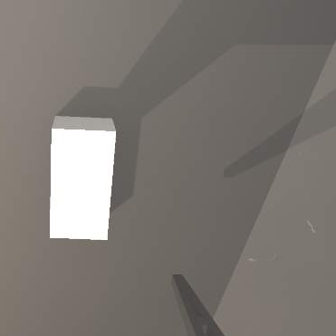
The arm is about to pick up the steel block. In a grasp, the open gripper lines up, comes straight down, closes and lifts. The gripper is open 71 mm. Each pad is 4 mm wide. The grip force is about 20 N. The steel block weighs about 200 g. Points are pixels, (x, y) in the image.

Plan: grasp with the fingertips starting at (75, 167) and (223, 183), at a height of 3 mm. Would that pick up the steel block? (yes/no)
no
